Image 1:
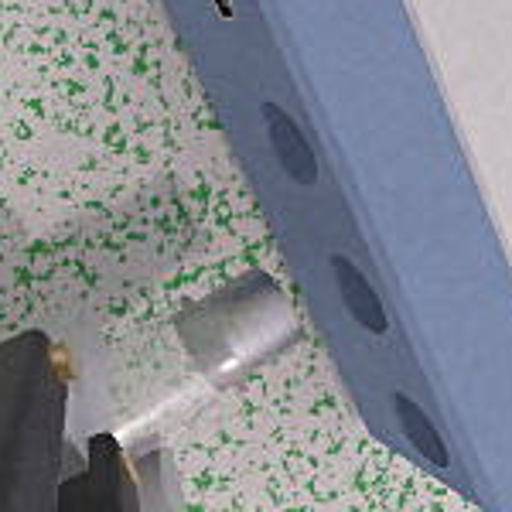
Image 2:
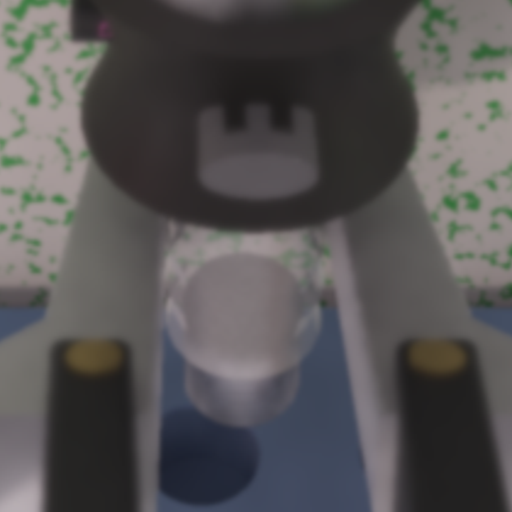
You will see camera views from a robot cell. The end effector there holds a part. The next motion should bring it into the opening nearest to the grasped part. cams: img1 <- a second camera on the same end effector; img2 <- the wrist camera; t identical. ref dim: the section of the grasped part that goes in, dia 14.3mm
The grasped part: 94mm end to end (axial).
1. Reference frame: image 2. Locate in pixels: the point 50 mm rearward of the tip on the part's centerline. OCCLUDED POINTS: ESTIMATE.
(250, 80)
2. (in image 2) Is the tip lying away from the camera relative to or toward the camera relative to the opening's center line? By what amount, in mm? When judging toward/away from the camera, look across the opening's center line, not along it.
Away, 2.4 mm
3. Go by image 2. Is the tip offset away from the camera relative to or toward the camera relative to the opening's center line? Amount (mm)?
Away, 2.4 mm
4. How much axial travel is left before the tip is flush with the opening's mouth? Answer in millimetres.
11.8 mm
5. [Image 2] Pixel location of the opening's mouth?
(200, 452)
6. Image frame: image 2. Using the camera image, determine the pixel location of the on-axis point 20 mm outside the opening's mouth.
(201, 353)
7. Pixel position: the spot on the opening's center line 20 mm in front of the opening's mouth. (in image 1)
(253, 358)
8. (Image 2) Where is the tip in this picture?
(241, 380)
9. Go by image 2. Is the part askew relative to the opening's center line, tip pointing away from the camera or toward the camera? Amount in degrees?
0°
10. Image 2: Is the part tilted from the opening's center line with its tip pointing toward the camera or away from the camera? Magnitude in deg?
0°
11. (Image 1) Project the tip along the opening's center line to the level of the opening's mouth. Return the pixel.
(336, 265)
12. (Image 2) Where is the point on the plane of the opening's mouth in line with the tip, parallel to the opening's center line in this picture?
(239, 437)
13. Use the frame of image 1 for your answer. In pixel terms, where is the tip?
(277, 302)
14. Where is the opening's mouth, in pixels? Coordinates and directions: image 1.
(355, 293)
